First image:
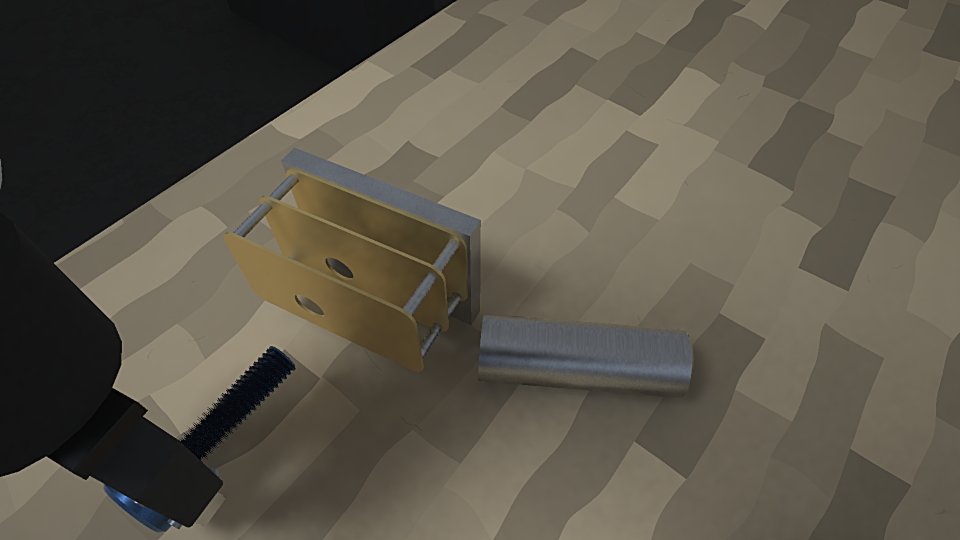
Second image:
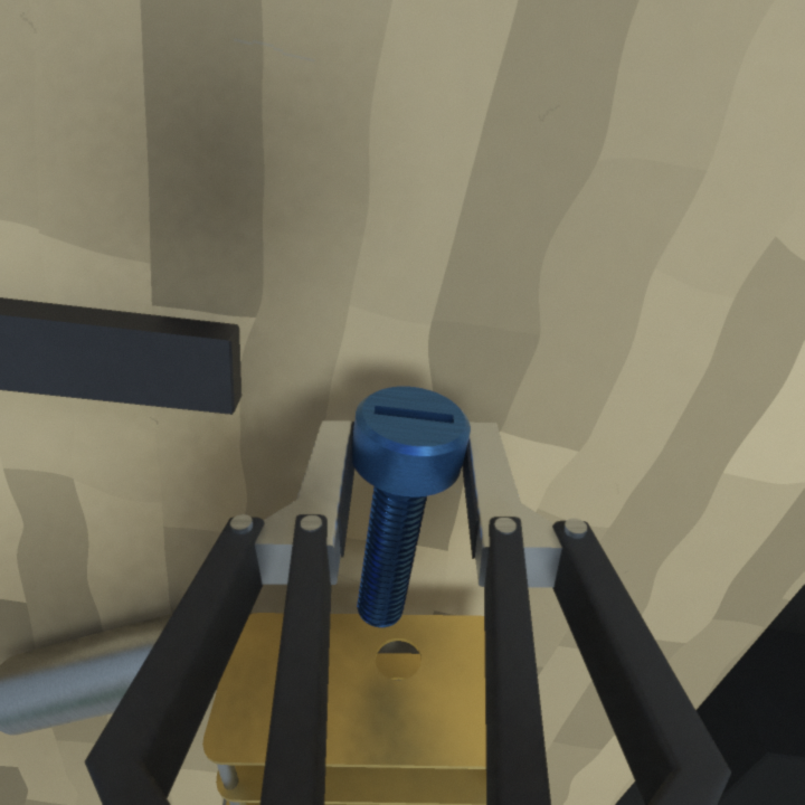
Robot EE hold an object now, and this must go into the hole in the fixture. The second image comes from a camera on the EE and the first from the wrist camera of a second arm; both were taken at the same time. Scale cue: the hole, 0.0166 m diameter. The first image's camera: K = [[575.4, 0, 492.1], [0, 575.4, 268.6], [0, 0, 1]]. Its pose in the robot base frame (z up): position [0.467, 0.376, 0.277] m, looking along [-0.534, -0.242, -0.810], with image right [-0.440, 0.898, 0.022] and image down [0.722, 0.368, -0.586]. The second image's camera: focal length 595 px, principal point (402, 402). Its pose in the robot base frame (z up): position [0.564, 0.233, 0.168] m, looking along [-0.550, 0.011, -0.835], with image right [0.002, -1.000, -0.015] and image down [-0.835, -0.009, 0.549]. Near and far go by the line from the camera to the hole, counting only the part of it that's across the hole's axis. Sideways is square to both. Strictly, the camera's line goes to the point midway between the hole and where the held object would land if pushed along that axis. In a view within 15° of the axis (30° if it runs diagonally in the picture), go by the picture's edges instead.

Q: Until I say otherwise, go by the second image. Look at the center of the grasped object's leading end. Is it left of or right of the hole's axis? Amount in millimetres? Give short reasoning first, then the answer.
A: Tip at (380, 608), hole at (398, 658)
Gap along the axis ≈ 27.4 mm
Pushed straight in, it lands at (381, 657)
Its miss has a component of 16.7 px left
Scale that way ≈ 2.79 px/mm
Offset = 16.7 / 2.79 = 6.0 mm
Answer: left, 6.0 mm
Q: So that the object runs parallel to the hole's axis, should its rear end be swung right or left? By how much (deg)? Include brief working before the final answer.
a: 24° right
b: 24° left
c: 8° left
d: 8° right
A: Tip at (380, 608)
50 mm back along its center line: (399, 497)
If it were straight, that would be at (376, 496)
The difference has a component of 22.8 px right
At about 3.48 px/mm, that's 22.8 / 3.48 = 6.6 mm
Its rear end leans asin(6.6 / 50) = 8° that way, so its tip points left
Answer: c
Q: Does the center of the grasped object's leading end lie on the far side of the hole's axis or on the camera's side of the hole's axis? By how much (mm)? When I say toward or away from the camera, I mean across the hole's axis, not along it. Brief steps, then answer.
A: The second image: tip at (380, 608), hole at (398, 658)
The first image: tip at (283, 357), hole at (309, 306)
Let g be the gap along the axis, d the offset away from the second image's camera, and s the offset to the right in the second image
s ≈ -6.0 mm
In the second image it looks 15.3 mm out along the axis: 0.55 g + 0.83 d + 0.02 s = 15.3
In the first image it looks 24.9 mm out along the axis: 0.94 g + 0.28 d + 0.18 s = 24.9
Solving: g = 27.5 mm, d = 0.3 mm
Answer: far side, 0.3 mm
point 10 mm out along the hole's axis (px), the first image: (296, 322)
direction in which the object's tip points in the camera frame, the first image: [0.55, -0.67, 0.50]
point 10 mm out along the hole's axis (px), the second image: (398, 641)
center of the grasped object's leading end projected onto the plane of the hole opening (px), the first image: (319, 311)
